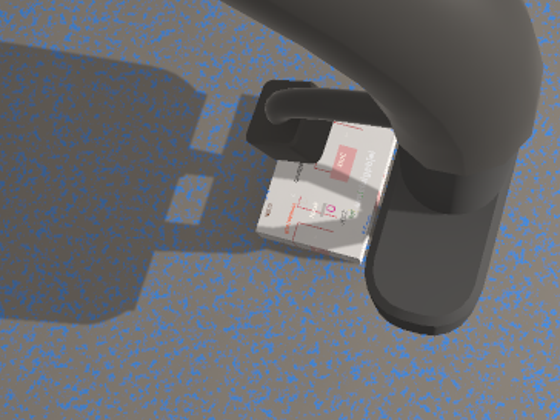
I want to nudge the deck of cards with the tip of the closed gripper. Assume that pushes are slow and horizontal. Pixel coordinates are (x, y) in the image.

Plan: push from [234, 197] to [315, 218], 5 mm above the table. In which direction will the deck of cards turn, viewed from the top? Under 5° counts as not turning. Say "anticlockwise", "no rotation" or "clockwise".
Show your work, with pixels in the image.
In the image, it goes mostly right.
The center of mass is at [330, 178].
The push's line passes below the center of mass.
Pushing right, below the center of mass, turns it counterclockwise.
Answer: anticlockwise
